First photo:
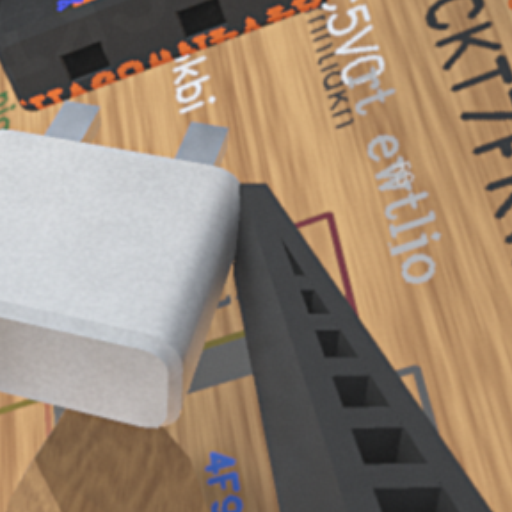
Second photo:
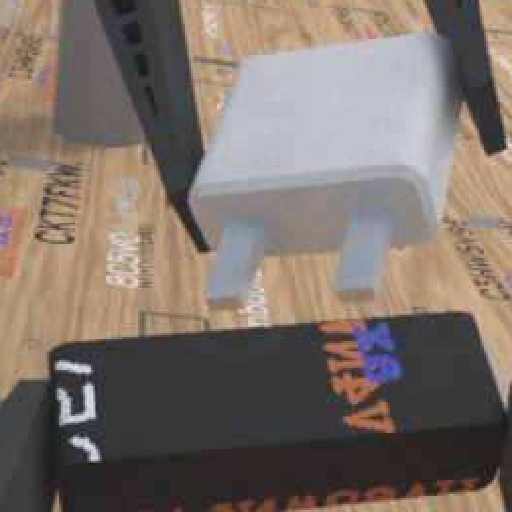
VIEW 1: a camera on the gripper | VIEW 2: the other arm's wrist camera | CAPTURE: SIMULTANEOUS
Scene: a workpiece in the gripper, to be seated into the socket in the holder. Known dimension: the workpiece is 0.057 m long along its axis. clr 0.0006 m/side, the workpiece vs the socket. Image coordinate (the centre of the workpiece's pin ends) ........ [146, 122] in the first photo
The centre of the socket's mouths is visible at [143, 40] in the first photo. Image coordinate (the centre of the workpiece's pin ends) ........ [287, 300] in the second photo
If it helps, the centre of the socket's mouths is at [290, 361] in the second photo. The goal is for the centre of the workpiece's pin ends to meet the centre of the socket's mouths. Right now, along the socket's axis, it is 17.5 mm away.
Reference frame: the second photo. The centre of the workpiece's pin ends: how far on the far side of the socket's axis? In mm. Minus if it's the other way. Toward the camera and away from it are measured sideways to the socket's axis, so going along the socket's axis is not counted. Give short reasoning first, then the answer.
The second photo: tip at [287, 300], socket at [290, 361]
The first photo: tip at [146, 122], socket at [143, 40]
Let g be the gap along the axis, d the offset away from the second photo's camera, and s the offset to the right in the second photo
s ≈ 1.6 mm
In the second photo it looks 9.4 mm out along the axis: 0.78 g - 0.62 d = 9.4
In the first photo it looks 13.4 mm out along the axis: 0.4 g + 0.92 d - 0.01 s = 13.4
Solving: g = 17.6 mm, d = 6.9 mm
So: 6.9

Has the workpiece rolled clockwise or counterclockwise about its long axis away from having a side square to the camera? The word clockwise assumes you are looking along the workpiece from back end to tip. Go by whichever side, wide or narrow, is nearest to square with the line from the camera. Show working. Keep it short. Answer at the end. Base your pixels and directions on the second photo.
Across its tip, its midline runs from [205, 305] to [374, 294]
Square to the camera, that would run from [200, 275] to [373, 325]
So it's rolled about 28° clockwise
So: clockwise

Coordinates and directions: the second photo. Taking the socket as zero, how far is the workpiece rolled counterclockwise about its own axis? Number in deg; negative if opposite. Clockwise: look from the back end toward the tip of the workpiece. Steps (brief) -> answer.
Across its tip, its midline runs from [205, 305] to [374, 294]
Matched to the socket, that would run from [199, 282] to [375, 318]
So it's rolled about 21° clockwise
So: -21

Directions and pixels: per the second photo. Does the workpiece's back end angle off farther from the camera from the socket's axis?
yes

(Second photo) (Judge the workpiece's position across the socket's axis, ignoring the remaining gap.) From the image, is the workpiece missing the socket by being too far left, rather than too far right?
No

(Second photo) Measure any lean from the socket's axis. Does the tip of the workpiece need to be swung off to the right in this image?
Yes.

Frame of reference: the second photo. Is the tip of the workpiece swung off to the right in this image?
No.

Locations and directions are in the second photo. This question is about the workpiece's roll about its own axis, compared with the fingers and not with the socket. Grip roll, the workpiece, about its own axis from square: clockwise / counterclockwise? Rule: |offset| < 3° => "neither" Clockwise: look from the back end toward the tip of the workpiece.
neither
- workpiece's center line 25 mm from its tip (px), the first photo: [100, 213]
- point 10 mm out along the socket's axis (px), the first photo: [147, 64]
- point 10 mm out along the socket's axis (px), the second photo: [278, 309]
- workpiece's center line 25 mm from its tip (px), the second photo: [317, 194]
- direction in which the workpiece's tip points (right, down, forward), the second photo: [-0.20, 0.77, -0.60]
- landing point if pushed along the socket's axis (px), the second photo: [307, 387]
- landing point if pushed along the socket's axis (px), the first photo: [139, 77]
